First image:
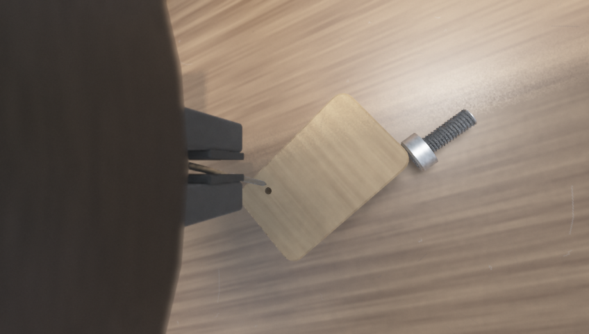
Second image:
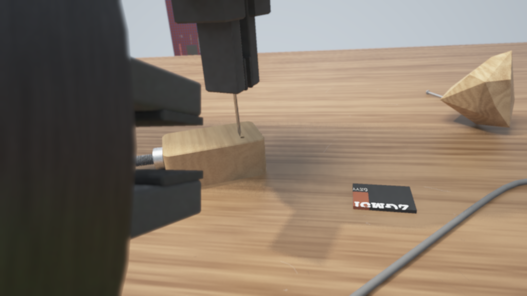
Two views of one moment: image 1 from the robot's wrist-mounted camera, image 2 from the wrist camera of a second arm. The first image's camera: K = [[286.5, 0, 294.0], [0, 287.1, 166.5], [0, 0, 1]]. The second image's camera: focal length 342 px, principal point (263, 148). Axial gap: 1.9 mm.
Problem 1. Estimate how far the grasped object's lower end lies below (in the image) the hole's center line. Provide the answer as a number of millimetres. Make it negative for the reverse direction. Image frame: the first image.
-2.8
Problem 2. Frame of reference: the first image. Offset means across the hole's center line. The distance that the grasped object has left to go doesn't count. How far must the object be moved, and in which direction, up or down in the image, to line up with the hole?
2.8 mm down
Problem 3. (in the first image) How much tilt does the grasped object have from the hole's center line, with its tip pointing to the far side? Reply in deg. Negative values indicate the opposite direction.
-3.2
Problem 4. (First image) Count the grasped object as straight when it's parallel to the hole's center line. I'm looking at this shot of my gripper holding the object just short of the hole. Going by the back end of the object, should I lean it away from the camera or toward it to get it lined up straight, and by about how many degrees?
Toward the camera, 3.2°
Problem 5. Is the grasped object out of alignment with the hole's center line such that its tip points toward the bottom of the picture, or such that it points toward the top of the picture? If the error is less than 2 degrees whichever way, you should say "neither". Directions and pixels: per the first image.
Down
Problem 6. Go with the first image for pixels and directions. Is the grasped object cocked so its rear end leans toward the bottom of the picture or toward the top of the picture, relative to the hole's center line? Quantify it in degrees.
10.4 degrees up
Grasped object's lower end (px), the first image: (266, 184)
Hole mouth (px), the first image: (268, 190)
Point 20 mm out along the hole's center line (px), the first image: (246, 195)
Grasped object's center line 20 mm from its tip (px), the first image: (239, 177)
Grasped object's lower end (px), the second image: (240, 136)
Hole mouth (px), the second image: (242, 137)
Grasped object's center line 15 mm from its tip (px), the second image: (237, 115)
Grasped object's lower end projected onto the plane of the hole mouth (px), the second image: (240, 139)
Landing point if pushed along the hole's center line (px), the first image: (268, 184)
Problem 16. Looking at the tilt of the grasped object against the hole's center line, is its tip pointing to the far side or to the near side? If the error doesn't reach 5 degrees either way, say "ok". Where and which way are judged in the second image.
Far side
